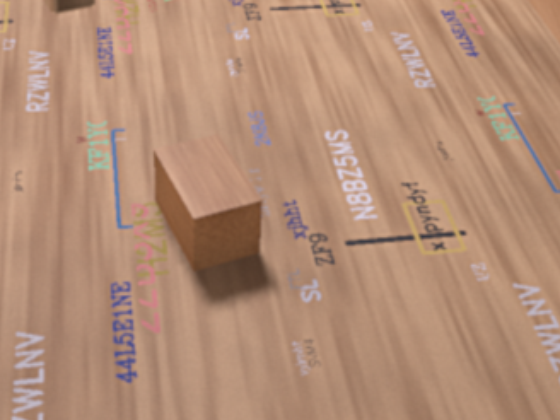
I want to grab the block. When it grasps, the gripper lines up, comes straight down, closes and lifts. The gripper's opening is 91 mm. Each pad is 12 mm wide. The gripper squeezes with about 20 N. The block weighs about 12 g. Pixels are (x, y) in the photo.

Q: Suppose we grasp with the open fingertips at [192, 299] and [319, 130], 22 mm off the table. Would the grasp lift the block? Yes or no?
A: No
